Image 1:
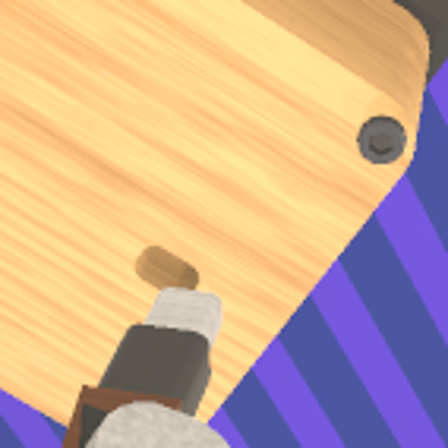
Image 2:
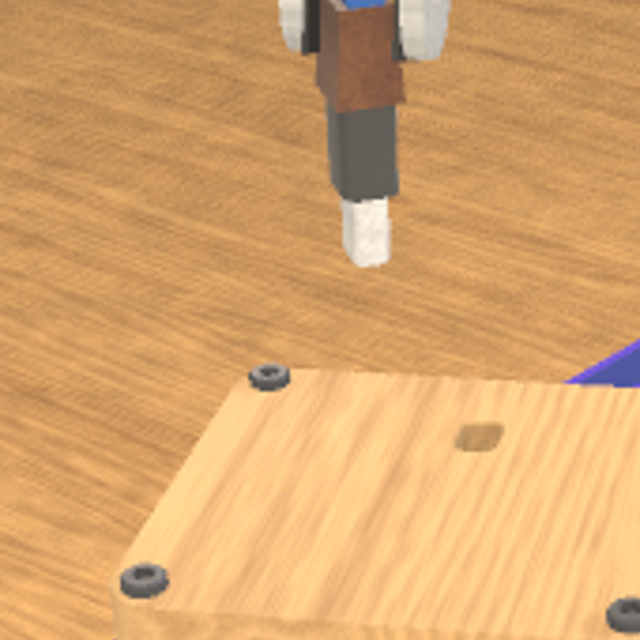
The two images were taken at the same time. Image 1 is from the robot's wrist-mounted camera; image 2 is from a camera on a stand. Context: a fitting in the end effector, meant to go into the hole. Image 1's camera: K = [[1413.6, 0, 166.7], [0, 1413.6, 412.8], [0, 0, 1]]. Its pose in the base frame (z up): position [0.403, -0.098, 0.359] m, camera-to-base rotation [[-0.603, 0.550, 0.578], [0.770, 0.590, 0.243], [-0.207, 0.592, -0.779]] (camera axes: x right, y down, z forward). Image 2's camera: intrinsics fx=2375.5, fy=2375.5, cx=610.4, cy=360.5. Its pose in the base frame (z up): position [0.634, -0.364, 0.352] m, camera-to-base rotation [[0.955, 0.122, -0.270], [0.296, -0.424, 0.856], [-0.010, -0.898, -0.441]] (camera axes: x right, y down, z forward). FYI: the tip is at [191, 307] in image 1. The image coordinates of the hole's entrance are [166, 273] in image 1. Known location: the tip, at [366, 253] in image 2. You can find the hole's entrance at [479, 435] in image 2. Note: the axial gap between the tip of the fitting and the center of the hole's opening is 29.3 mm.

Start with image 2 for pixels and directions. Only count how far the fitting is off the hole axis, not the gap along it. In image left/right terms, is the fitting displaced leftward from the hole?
Yes
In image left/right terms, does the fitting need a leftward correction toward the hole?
No
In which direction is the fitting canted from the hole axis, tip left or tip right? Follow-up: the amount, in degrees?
left, 1°
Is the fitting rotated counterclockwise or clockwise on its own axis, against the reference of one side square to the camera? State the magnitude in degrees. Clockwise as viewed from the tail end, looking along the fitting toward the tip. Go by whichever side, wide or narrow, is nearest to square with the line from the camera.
Hard to tell from this view: somewhere between 11° counterclockwise and 42° counterclockwise. A closer look or another angle would help.
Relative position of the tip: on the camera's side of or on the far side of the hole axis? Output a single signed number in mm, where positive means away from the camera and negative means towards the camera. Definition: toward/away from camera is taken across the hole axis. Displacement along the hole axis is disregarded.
+5.5
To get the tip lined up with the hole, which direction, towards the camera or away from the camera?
towards
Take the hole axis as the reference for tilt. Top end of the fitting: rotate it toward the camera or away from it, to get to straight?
Away
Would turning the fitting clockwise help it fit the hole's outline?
Yes.
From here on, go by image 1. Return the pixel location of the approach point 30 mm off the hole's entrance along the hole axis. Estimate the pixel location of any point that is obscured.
[120, 387]
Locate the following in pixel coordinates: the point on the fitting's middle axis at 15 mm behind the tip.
[159, 373]
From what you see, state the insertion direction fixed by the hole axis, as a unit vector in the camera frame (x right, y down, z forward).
[0.21, -0.59, 0.78]
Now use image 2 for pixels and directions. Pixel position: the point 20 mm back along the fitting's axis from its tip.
[361, 132]
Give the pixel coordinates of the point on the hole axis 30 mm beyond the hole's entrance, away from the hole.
[472, 259]
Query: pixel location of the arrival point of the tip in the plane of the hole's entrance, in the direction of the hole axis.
[376, 424]
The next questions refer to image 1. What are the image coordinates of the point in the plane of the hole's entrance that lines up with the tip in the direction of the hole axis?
[230, 199]
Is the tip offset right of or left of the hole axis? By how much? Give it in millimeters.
right, 4.9 mm
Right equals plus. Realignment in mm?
-4.9 mm
